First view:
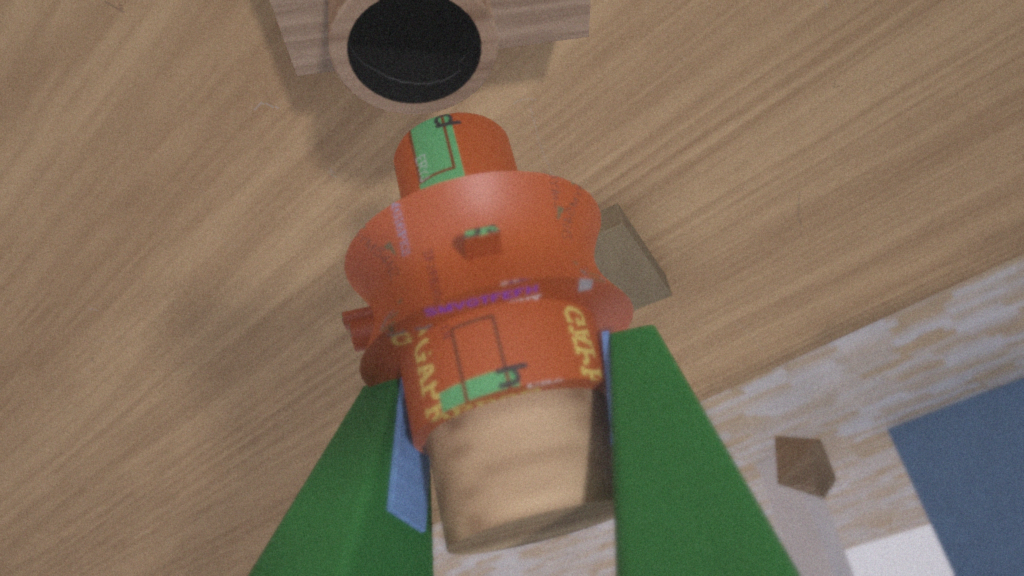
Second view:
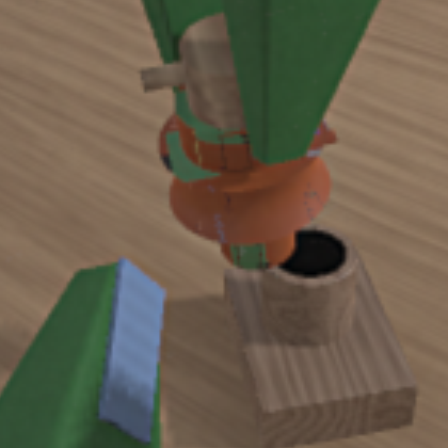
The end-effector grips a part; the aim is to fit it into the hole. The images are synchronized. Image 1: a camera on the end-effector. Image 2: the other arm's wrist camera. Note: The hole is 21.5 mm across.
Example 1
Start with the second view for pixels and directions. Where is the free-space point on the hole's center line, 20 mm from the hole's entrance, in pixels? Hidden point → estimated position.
(311,194)
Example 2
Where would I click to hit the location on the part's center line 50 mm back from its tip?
(236,93)
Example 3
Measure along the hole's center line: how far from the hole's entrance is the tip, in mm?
8 mm
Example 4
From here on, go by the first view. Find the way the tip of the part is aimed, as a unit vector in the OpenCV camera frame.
[-0.23, -0.86, 0.45]
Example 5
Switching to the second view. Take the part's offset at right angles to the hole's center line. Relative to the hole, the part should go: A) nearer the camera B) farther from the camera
B
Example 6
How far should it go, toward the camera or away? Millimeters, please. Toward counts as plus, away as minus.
-7 mm
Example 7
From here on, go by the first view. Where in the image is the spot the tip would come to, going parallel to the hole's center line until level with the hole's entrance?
(446,119)
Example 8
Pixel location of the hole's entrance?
(415,52)
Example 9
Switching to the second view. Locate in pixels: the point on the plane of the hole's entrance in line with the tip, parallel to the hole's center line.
(258,267)
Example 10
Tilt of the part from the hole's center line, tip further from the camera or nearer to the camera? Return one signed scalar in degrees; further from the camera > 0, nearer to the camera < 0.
5.9
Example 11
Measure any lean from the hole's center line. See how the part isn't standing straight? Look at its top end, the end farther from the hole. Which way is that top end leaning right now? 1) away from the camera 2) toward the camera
2
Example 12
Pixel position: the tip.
(257,244)
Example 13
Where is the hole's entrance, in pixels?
(309,252)
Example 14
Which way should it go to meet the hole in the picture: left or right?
Right
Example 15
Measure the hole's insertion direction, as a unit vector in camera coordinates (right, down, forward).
[-0.05, 0.85, 0.53]
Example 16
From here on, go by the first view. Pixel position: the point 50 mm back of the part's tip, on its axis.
(518,426)
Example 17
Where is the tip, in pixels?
(451,151)
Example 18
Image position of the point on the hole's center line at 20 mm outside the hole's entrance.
(425,140)
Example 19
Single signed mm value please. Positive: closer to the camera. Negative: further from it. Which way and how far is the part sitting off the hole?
-15
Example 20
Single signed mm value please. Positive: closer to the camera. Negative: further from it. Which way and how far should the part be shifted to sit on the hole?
15
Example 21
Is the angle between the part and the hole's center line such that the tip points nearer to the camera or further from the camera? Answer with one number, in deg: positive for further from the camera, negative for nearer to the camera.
-6.5
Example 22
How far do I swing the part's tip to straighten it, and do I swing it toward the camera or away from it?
6.5°, away from the camera
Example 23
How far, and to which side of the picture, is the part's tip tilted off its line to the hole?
4.7° to the left
